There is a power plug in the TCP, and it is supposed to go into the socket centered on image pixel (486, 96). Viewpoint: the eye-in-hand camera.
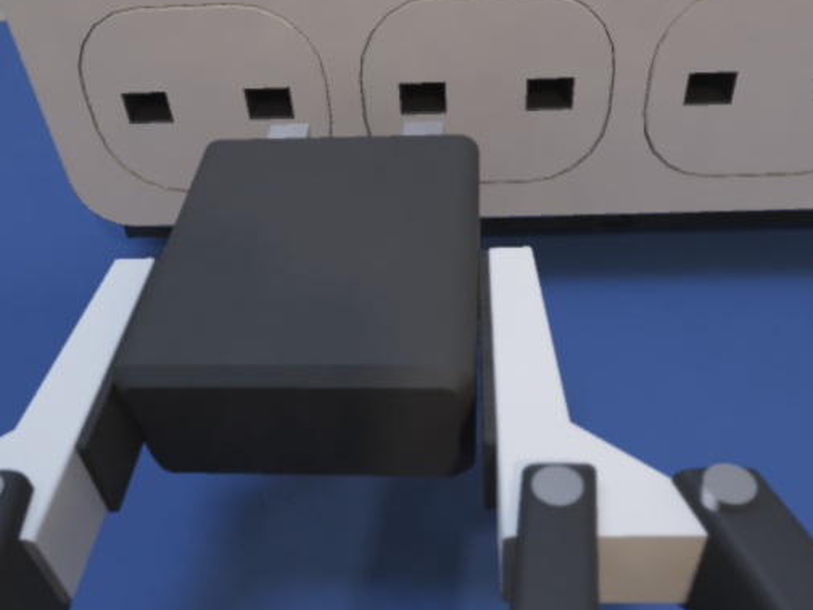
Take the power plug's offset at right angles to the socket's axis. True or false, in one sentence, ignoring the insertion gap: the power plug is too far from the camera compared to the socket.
True, it is too far from the camera.
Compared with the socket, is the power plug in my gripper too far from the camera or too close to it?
It's too far from the camera.
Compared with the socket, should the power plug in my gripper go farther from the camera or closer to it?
It should go closer to the camera.
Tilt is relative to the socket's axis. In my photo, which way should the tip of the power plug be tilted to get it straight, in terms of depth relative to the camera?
Away from the camera
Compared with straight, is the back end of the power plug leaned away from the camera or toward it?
Away from the camera
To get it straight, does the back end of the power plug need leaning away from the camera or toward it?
Toward the camera
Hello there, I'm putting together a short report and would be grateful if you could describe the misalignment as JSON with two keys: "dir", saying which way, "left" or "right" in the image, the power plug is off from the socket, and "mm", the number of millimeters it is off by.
{"dir": "left", "mm": 21}
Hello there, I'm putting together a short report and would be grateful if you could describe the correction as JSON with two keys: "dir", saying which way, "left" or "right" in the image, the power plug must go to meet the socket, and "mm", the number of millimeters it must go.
{"dir": "right", "mm": 21}
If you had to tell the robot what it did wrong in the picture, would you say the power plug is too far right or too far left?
I'd say it's too far left.
